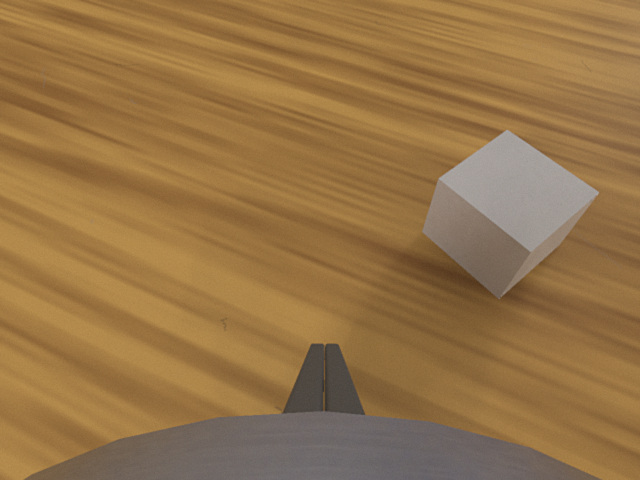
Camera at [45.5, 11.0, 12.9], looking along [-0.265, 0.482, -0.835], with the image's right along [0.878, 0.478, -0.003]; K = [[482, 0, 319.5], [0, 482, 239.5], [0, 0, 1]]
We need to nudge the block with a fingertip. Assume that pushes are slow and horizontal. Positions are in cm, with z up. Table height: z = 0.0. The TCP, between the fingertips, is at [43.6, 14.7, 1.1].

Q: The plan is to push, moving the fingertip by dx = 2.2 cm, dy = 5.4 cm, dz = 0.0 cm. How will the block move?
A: It slides along with almost no turn.
